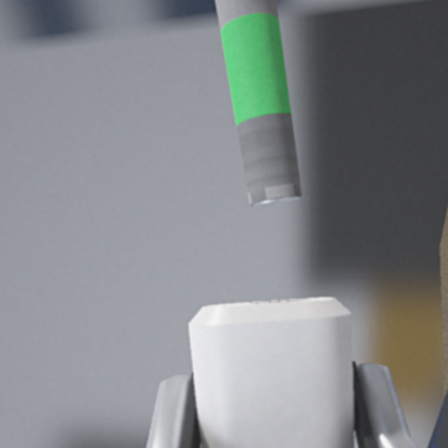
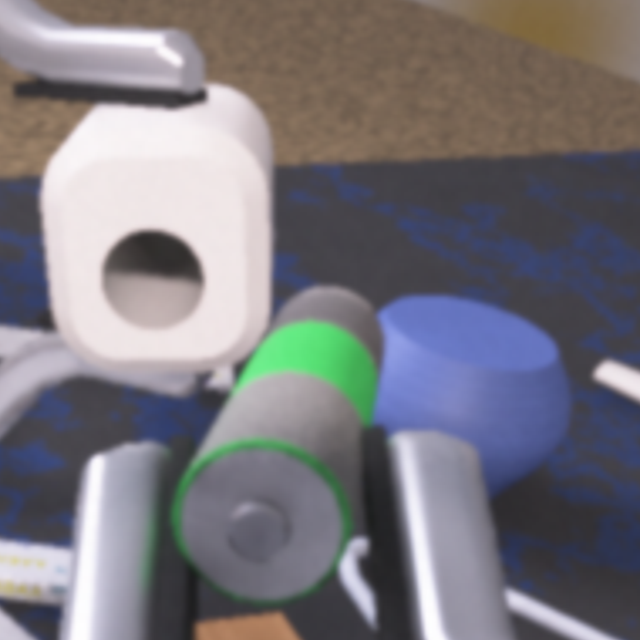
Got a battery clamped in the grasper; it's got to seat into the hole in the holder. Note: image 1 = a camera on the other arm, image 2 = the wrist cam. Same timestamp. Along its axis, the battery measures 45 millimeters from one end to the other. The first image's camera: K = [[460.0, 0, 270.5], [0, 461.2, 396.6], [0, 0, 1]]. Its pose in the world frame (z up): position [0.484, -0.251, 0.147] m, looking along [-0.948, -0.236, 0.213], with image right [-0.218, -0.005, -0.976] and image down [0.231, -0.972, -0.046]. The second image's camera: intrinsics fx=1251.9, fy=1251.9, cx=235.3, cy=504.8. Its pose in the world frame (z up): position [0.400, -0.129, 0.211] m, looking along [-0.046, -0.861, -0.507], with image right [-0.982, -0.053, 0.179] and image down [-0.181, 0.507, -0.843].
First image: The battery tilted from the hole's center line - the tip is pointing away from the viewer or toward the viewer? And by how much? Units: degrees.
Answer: 7° away
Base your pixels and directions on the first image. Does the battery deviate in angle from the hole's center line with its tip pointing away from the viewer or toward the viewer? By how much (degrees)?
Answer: 7° away
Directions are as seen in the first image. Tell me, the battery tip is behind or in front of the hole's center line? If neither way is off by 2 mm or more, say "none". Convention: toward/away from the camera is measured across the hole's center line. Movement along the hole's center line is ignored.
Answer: Behind
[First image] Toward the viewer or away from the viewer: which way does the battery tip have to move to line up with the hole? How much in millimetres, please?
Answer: 18 mm toward
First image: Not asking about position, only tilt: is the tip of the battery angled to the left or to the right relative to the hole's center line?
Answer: Right
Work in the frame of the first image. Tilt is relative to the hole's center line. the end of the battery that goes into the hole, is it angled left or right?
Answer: right
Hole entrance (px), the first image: (280, 301)
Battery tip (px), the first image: (276, 202)
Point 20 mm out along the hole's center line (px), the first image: (273, 173)
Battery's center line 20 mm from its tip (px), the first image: (258, 85)
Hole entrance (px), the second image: (152, 280)
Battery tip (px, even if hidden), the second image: (327, 343)
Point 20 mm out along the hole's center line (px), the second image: (130, 345)
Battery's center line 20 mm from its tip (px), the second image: (304, 407)
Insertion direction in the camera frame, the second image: [0.04, -0.45, 0.89]
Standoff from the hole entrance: 19 mm
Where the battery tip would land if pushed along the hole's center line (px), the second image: (323, 282)
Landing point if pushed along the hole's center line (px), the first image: (282, 299)
